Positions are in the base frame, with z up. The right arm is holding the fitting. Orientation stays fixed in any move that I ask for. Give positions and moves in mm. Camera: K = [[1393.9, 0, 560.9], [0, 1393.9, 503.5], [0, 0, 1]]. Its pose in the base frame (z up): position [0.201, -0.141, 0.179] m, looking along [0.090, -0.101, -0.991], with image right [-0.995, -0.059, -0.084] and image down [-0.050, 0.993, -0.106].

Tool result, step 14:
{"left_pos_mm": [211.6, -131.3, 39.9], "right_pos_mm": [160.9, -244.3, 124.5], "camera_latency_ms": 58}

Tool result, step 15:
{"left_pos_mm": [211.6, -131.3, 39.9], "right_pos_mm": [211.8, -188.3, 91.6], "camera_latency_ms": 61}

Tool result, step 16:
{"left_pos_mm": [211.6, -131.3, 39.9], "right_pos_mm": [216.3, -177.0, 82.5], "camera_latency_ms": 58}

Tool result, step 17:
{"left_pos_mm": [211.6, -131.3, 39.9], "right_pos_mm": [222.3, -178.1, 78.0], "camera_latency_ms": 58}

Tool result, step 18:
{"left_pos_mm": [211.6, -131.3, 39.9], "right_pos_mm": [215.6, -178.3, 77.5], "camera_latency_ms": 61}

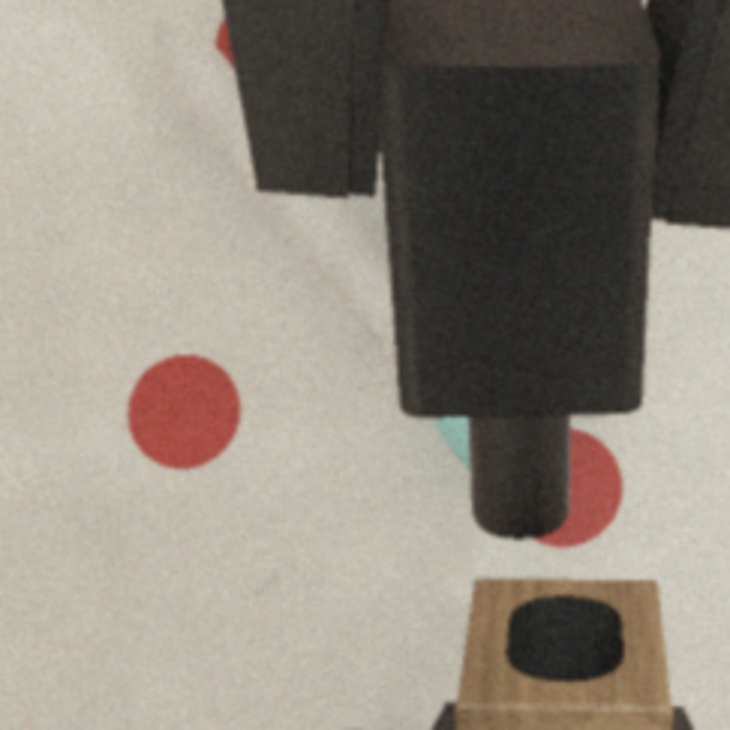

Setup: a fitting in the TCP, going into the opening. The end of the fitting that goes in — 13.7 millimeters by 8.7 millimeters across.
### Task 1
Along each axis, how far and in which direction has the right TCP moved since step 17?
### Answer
[-6.7, -0.2, -0.5]
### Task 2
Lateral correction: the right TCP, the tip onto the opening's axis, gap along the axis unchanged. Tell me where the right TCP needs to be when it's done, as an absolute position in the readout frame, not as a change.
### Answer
[210.9, -176.0, 81.2]
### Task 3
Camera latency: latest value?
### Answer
61 ms
